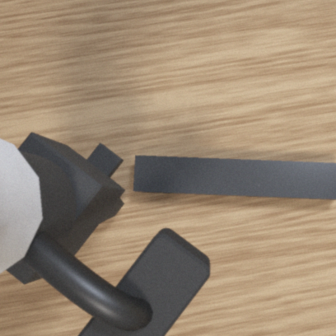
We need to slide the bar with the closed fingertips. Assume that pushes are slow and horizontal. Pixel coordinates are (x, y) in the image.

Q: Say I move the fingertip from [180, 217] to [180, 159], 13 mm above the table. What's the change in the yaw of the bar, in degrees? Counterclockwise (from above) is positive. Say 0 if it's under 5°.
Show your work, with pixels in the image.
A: In the image, it goes mostly up.
The center of mass is at [237, 178].
The push's line passes left of the center of mass.
Pushing up, left of the center of mass, turns it clockwise.
Answer: -21
